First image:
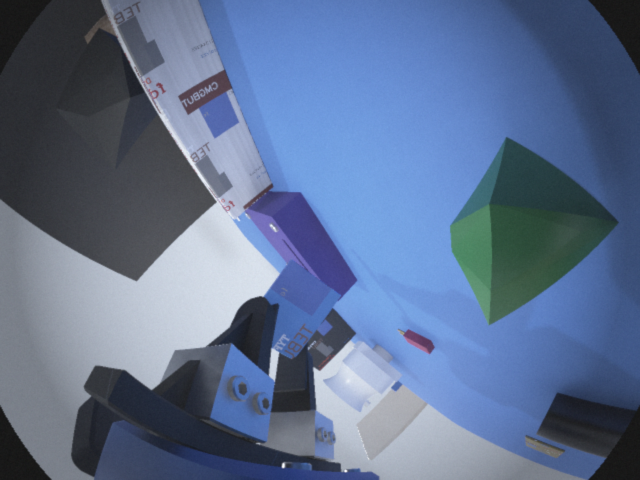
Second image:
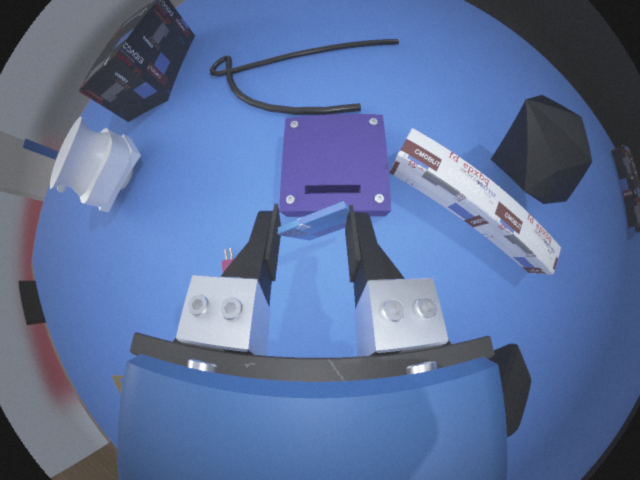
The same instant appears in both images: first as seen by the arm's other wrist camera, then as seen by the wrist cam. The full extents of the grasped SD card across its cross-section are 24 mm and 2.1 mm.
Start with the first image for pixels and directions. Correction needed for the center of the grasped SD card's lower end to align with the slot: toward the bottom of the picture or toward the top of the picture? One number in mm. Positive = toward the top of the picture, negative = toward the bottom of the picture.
10.0

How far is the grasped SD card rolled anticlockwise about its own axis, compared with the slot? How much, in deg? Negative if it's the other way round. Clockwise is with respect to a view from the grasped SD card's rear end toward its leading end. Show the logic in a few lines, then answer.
Across its leading end, its midline runs from (291, 258) to (340, 294)
Matched to the slot, that would run from (295, 260) to (335, 291)
So it's rolled about 18° anticlockwise
Answer: 18

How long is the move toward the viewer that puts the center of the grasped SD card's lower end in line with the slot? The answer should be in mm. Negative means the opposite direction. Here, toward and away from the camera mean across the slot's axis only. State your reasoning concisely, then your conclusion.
The first image: leading end at (316, 277), slot at (299, 260)
The second image: leading end at (334, 229), slot at (332, 188)
Let g be the gap along the axis, d the offset away from the first image's camera, and s the offset downward in the first image
s ≈ 10.0 mm
In the first image it looks -0.2 mm out along the axis: 0.99 g + 0.15 d - 0.01 s = -0.2
In the second image it looks -17.4 mm out along the axis: 0.31 g + 0.88 d - 0.36 s = -17.4
Solving: g = 2.4 mm, d = -16.5 mm
Answer: -16.5

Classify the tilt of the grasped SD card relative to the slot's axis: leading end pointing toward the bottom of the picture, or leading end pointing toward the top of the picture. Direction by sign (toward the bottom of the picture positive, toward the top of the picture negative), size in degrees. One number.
-10

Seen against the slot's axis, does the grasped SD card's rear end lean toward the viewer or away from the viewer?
away

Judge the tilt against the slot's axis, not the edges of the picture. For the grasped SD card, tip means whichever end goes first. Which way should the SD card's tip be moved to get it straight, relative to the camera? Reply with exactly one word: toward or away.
away

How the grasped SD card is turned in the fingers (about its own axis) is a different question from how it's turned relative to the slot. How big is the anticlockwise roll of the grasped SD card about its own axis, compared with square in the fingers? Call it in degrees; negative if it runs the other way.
18
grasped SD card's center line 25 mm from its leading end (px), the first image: (277, 331)
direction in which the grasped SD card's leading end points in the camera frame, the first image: [0.58, -0.79, 0.19]
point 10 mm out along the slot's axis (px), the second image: (330, 181)
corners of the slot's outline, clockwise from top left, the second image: (304, 185), (360, 184), (360, 192), (304, 193)
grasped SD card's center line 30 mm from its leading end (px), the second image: (310, 219)
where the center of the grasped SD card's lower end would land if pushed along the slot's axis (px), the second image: (334, 230)
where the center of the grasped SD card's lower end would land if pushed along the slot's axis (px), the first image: (321, 273)
